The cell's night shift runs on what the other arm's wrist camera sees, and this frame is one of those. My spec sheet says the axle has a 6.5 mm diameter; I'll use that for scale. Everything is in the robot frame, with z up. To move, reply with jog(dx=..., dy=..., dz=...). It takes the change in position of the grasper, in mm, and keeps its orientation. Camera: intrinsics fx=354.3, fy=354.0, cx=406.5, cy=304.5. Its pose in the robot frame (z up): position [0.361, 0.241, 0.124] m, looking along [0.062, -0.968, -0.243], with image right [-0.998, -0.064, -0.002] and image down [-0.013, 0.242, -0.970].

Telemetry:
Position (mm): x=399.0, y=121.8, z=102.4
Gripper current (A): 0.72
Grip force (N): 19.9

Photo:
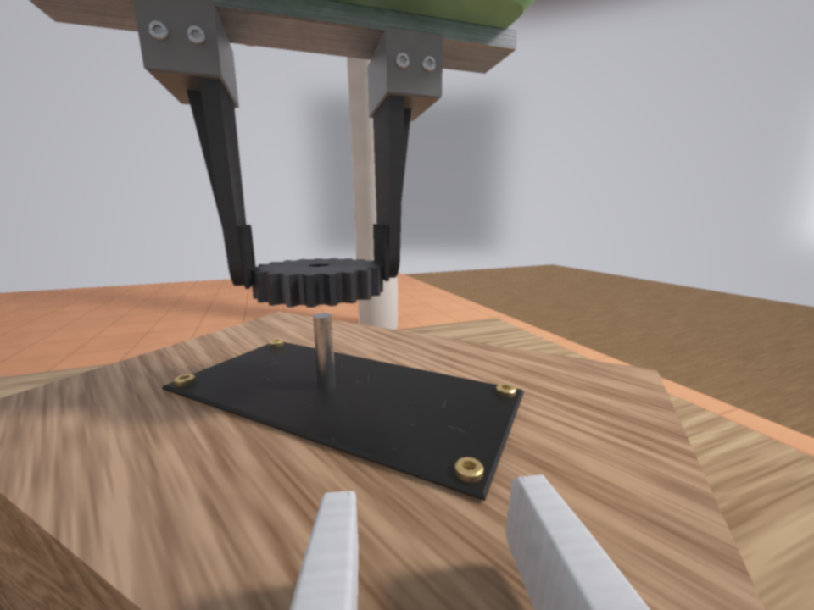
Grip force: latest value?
19.9 N
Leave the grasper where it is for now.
jog(dx=0.0, dy=0.0, dz=0.0)
